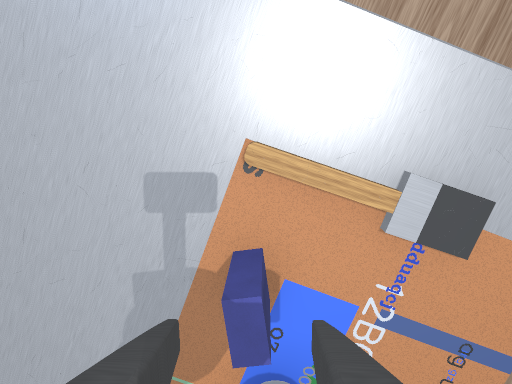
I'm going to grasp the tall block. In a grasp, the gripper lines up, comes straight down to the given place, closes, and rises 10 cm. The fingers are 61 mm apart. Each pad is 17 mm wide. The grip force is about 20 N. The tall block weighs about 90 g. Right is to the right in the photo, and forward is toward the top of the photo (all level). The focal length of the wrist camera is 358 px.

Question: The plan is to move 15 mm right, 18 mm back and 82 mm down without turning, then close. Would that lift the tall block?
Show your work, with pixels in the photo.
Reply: Open fingertips: [230, 287] and [318, 287]
Their height above the table: 56 mm
Way in: a finger hits the tall block at [224, 317].
Answer: No
